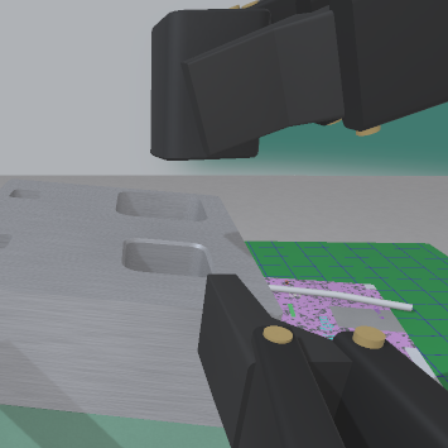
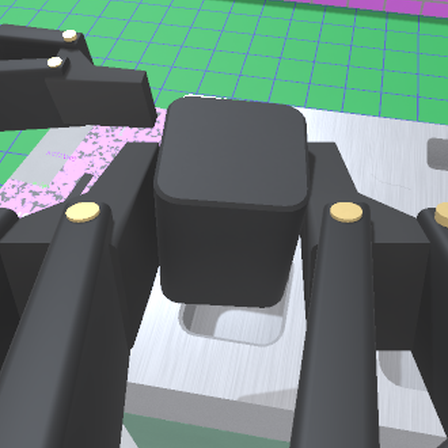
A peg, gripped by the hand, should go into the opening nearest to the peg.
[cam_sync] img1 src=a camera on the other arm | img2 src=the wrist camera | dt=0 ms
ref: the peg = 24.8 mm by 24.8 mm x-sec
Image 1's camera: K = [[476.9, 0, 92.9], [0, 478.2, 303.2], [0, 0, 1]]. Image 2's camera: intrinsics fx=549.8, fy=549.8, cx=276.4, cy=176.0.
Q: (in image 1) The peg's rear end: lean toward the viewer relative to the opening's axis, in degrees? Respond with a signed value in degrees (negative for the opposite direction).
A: -6

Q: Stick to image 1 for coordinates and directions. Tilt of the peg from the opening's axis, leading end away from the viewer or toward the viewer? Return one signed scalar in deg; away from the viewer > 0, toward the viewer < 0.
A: -6

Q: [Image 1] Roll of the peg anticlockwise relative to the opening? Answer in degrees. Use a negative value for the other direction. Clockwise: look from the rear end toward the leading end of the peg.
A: 9

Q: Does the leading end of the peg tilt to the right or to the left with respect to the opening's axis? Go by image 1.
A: Right

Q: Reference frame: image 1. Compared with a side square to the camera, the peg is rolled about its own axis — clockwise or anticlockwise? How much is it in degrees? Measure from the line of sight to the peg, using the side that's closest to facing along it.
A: Anticlockwise, 17°
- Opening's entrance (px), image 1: (167, 255)
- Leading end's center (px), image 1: (200, 156)
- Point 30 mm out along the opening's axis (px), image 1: (181, 153)
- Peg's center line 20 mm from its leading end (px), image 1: (204, 75)
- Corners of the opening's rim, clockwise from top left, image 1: (126, 238), (203, 244), (214, 276), (124, 268)
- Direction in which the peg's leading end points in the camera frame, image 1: [0.03, 0.93, 0.36]
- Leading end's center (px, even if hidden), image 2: (225, 253)
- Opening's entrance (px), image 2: (237, 290)
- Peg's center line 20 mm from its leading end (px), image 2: (231, 194)
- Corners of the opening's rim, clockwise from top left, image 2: (202, 241), (292, 255), (277, 345), (177, 329)
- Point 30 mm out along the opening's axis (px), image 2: (229, 231)
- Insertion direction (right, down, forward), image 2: [0.00, 0.59, 0.81]
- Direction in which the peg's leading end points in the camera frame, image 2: [-0.12, 0.65, 0.75]
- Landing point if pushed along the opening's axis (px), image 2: (234, 309)
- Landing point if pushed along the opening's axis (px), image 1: (184, 257)
